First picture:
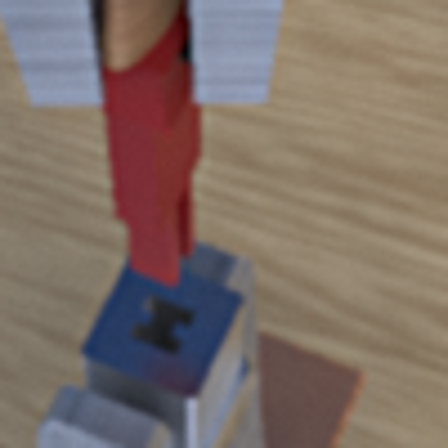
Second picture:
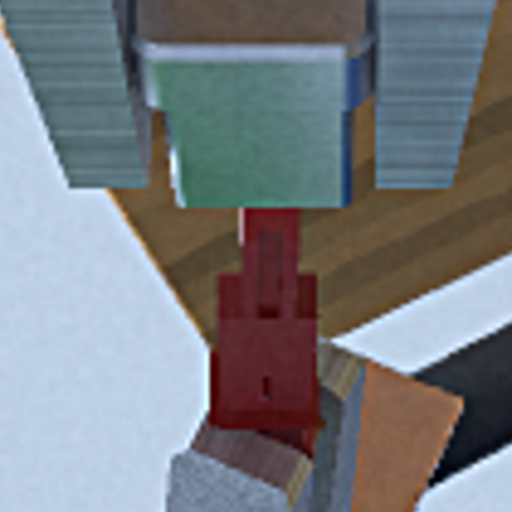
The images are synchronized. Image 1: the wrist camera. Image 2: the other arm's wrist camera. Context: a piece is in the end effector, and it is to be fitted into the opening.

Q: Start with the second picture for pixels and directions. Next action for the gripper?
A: Tilt the piece's tail end 3° right, pivoting on its tip. Then slide it straight in.
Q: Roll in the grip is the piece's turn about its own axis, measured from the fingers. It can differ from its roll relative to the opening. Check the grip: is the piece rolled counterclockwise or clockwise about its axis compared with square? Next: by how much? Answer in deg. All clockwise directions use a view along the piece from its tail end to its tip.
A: clockwise, 26°
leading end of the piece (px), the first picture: (162, 258)
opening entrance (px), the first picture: (162, 324)
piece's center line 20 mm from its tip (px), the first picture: (157, 163)
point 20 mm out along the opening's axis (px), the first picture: (159, 231)
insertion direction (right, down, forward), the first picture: [0.01, 0.53, 0.85]
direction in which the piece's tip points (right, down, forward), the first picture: [0.02, 0.48, 0.88]
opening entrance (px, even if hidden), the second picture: (265, 131)
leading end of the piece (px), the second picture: (270, 218)
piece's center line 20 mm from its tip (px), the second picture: (267, 317)
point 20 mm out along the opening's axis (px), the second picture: (274, 249)
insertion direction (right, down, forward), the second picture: [0.00, -0.48, -0.88]
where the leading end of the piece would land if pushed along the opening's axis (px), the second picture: (264, 127)
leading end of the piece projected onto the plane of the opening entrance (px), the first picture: (165, 326)
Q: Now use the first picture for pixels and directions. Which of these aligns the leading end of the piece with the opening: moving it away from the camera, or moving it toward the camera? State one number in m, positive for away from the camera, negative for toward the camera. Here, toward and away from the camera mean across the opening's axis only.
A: 0.000
